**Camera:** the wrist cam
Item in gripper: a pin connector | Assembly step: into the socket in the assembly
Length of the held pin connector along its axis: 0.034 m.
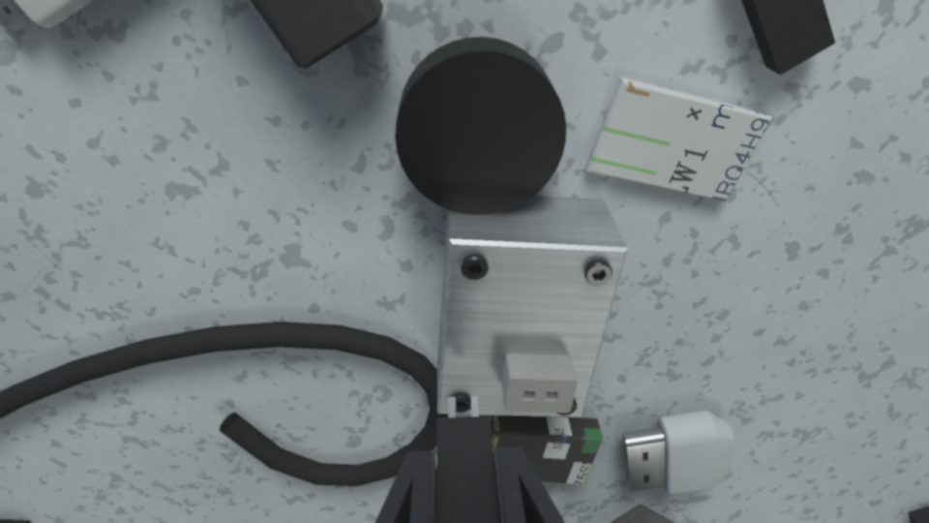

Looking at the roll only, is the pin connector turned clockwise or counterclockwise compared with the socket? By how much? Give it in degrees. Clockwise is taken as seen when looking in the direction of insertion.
6° counterclockwise

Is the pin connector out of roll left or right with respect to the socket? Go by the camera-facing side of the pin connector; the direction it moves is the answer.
Left

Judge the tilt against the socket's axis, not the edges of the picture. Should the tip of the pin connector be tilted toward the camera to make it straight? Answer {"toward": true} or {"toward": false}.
{"toward": false}

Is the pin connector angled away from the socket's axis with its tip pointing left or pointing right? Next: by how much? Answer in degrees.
1° right

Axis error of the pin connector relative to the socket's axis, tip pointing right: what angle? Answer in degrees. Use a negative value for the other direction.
+1

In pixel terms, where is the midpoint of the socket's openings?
(540,396)

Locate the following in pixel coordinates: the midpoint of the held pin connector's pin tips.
(463,398)

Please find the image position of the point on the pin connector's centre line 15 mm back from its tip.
(465,457)

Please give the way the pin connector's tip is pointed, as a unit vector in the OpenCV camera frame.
[-0.03, -0.60, 0.80]

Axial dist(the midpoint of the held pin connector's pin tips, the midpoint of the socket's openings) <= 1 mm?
Yes

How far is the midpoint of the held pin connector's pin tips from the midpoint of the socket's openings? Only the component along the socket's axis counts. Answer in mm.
0 mm

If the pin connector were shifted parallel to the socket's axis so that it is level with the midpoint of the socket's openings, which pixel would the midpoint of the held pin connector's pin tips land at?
(463,398)
